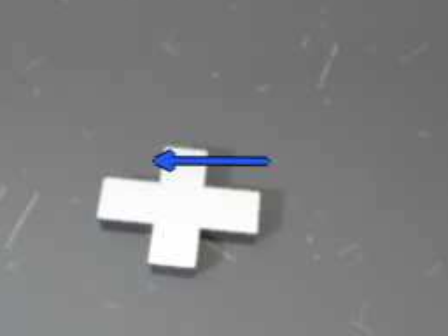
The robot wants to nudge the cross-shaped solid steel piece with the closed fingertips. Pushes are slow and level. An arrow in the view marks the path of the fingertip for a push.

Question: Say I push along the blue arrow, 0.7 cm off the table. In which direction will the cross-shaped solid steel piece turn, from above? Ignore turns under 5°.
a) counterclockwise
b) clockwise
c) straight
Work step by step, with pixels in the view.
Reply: The push goes from (266, 161) to (157, 160).
In the view, it goes mostly left.
The center of mass is at (179, 211).
The push's line passes above the center of mass.
Pushing left, above the center of mass, turns it counterclockwise.
Answer: a
